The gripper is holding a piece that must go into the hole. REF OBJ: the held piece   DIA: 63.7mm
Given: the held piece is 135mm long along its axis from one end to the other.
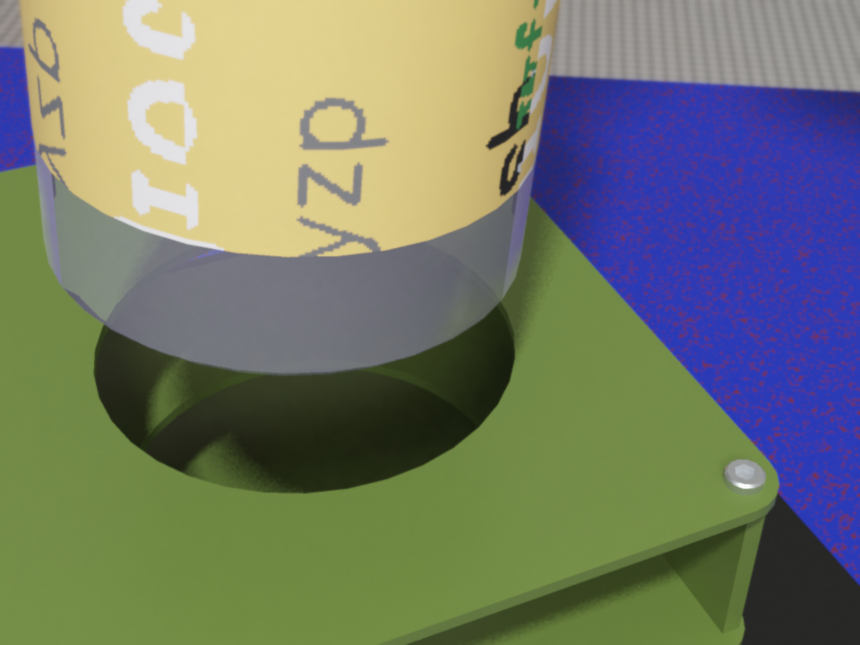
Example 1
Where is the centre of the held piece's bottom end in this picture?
[287, 236]
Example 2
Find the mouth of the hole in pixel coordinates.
[306, 342]
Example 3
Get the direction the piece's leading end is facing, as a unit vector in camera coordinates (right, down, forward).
[-0.09, 0.80, 0.59]
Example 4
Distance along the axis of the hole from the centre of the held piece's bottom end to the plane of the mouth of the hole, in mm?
28 mm
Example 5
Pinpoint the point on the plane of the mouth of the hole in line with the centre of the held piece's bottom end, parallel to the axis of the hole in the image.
[298, 391]
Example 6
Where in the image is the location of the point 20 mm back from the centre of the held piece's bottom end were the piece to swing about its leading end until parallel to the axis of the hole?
[278, 107]
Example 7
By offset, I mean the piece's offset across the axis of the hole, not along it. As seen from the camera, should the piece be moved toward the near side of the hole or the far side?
far
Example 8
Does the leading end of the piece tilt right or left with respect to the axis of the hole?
Left
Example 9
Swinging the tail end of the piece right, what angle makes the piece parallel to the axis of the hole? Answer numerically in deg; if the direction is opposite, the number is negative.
-5
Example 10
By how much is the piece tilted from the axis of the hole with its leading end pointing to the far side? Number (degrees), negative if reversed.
-1
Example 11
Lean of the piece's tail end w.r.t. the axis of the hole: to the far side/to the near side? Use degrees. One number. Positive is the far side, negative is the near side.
+1
